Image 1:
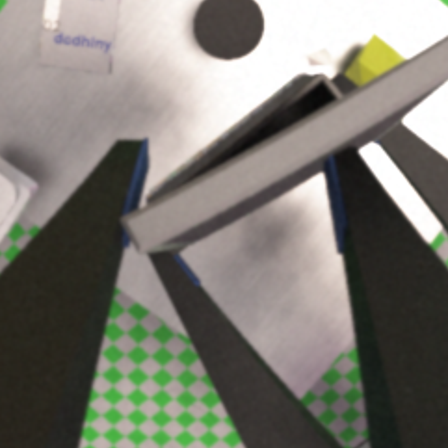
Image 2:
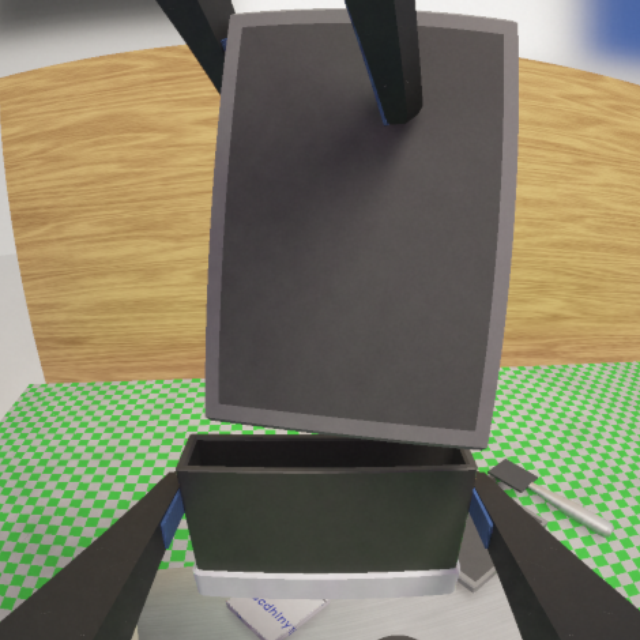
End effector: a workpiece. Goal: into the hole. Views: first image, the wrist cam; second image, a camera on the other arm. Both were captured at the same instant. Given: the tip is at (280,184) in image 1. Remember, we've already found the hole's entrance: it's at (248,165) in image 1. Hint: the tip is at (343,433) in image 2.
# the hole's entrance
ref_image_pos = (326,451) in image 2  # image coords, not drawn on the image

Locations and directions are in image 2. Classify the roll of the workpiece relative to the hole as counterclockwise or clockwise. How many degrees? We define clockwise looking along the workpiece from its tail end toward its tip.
clockwise, 10°
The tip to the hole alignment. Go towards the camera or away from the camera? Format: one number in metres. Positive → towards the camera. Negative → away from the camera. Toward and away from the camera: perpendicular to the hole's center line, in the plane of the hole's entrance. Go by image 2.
-0.010
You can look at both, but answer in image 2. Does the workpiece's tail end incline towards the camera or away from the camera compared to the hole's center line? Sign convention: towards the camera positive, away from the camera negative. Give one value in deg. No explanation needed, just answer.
-12
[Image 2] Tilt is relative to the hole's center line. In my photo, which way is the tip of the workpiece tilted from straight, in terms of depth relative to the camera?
Toward the camera
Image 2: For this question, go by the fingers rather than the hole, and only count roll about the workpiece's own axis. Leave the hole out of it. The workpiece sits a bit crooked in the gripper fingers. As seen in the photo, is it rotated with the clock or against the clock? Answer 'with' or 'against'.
against
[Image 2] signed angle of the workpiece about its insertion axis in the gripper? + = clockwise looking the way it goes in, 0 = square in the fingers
-31°
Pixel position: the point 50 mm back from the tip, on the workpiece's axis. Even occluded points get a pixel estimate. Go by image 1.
(287,170)
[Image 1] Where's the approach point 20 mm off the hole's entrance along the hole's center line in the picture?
(253,172)
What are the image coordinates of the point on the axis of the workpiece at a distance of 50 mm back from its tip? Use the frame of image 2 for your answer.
(359,222)
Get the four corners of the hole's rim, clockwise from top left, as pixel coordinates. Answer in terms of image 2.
(196,437), (455,436), (466,462), (186,464)
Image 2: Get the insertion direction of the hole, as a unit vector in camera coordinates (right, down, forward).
[0.00, 0.91, 0.42]
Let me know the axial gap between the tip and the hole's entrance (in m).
0.012 m
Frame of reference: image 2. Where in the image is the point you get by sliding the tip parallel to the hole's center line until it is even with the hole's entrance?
(342,473)
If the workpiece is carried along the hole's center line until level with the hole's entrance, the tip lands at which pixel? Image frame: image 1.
(275,179)
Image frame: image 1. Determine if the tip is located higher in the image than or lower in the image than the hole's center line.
lower
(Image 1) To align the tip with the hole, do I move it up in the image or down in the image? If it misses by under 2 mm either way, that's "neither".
up
